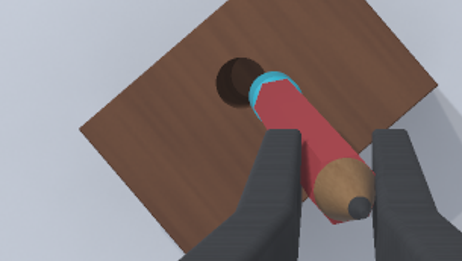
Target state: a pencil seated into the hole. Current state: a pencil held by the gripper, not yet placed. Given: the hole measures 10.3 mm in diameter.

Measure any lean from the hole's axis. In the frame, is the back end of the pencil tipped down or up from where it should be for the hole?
down
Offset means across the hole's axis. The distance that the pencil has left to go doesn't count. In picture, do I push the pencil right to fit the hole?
No
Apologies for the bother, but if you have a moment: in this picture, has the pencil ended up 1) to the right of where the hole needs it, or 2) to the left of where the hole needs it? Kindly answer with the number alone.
1
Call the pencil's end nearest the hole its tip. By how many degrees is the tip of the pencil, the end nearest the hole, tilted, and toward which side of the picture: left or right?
10° to the left
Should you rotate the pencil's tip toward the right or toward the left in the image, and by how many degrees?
Toward the right, 10°
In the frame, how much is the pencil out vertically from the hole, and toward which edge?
1.7 mm, toward the bottom edge
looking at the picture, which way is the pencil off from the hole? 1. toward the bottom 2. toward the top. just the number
1
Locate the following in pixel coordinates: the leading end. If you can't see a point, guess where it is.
[272, 95]
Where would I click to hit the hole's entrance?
[241, 83]
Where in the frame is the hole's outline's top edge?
[241, 57]
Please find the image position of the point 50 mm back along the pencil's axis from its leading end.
[313, 147]
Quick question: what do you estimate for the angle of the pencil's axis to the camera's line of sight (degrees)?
11°
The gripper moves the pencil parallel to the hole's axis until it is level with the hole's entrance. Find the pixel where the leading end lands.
[276, 91]
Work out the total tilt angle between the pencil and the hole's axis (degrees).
11°
